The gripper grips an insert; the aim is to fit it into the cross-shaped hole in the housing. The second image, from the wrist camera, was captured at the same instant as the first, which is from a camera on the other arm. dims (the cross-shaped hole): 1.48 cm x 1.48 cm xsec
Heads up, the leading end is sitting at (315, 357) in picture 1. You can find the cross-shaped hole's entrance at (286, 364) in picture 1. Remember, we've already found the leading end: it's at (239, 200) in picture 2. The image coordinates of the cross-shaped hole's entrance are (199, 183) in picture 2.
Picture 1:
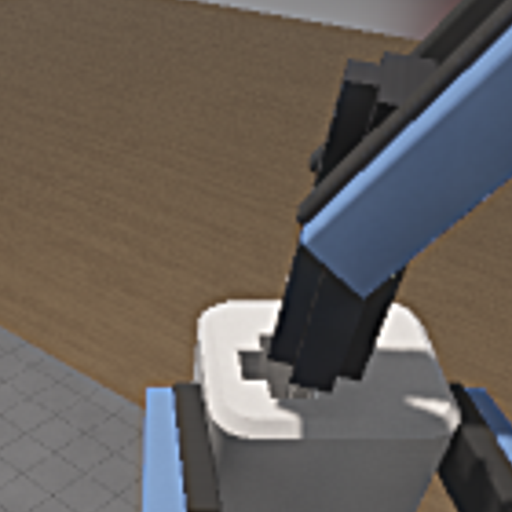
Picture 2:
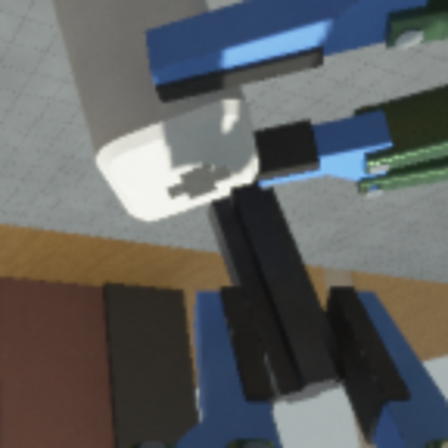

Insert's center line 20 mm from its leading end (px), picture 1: (351, 248)
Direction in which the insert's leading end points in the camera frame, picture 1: [-0.05, 0.71, 0.70]
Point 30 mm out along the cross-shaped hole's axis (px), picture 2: (242, 306)
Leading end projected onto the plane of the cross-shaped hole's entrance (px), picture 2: (227, 169)
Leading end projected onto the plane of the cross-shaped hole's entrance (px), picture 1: (305, 394)
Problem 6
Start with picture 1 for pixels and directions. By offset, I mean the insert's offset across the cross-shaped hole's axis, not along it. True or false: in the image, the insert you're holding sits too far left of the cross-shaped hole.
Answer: False
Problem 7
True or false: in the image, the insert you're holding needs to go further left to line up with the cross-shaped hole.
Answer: True
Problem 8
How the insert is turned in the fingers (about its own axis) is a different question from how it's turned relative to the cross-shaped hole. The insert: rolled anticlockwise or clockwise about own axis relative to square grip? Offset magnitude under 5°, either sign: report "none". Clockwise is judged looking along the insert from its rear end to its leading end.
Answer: none
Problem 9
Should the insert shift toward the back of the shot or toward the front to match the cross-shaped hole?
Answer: Toward the back
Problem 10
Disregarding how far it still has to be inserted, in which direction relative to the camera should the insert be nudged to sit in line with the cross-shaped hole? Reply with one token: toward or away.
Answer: away
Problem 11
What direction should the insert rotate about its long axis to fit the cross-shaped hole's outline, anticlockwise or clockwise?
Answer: Anticlockwise
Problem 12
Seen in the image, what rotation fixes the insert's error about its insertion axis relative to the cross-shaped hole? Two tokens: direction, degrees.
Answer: anticlockwise 17
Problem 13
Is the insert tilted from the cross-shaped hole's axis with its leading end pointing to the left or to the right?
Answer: Left
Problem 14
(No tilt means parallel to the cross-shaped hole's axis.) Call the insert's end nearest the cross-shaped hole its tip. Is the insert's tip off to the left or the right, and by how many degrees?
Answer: The left, 3°
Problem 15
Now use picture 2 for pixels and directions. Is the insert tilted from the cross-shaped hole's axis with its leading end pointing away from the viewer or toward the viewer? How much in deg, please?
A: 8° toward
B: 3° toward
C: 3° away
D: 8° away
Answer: C
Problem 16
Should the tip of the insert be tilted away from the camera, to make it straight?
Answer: No
